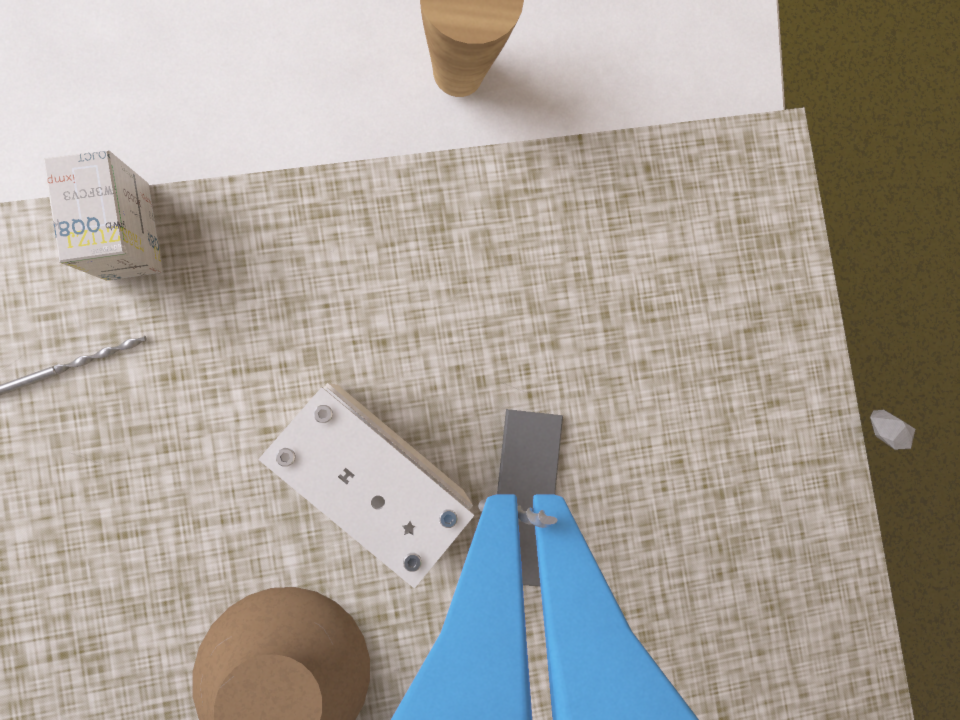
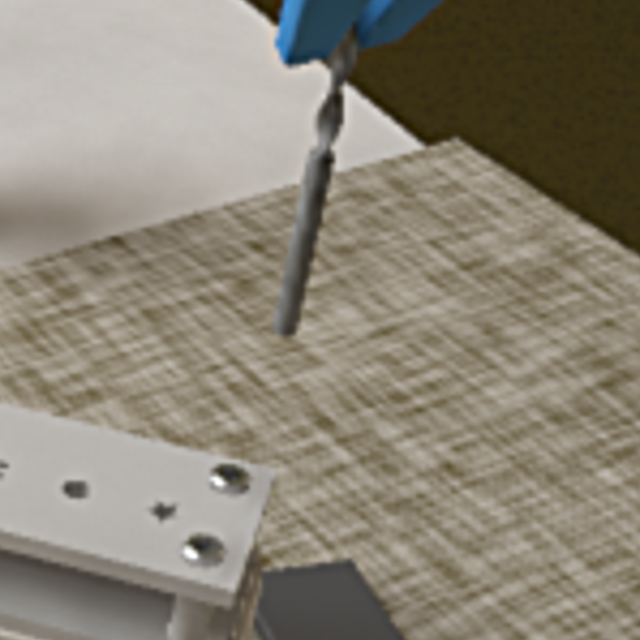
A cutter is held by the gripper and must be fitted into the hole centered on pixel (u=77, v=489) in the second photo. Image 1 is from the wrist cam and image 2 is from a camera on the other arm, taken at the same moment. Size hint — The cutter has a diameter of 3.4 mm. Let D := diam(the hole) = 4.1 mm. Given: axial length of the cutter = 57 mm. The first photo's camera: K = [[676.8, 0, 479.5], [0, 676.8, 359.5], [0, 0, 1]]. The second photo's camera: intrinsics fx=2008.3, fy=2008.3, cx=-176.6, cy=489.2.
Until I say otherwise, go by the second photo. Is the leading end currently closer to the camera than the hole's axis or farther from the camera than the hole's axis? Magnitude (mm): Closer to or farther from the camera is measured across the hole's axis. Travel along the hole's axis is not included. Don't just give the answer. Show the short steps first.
Leading end at [283, 332], hole at [77, 489]
Gap along the axis ≈ 18.9 mm
Pushed straight in, it lands at [261, 444]
Its miss has a component of 74.4 px farther from the camera
Scale that way ≈ 4.42 px/mm
Offset = 74.4 / 4.42 = 16.8 mm
=> 16.8 mm farther
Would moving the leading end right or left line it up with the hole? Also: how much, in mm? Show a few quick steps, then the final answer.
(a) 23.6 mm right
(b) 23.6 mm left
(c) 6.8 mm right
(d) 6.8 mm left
Leading end at [283, 332], hole at [77, 489]
Gap along the axis ≈ 18.9 mm
Pushed straight in, it lands at [261, 444]
Its miss has a component of 173.7 px right
Scale that way ≈ 7.37 px/mm
Offset = 173.7 / 7.37 = 23.6 mm
=> b
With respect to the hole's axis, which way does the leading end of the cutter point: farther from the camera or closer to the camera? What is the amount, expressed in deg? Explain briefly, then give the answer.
If it were straight, the cutter would be seen about 57° from end-on
It's seen about 65° from end-on
Its back end leans 65 - 57 = 8° farther from the camera, so its leading end points closer to the camera
=> 8 degrees closer
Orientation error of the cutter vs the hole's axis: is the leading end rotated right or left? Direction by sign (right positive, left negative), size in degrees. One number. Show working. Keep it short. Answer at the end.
Leading end at [283, 332]
30 mm back along its center line: [329, 119]
If it were straight, that would be at [324, 133]
The difference has a component of 4.1 px right
At about 8.17 px/mm, that's 4.1 / 8.17 = 0.5 mm
Its back end leans asin(0.5 / 30) = 1° that way, so its leading end points left
=> -1
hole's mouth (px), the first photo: [377, 502]
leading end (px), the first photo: [484, 505]
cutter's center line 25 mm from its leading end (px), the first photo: [506, 510]
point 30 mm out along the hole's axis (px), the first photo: [373, 521]
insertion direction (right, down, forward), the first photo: [-0.11, 0.05, 0.99]
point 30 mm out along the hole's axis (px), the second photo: [101, 304]
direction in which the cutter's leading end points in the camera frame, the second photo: [-0.07, 0.85, 0.52]
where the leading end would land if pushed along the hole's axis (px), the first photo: [476, 495]
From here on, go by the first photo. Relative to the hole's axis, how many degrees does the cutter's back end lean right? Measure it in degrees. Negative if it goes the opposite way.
+5
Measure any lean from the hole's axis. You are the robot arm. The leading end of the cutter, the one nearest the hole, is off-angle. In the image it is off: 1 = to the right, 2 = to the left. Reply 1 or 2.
2
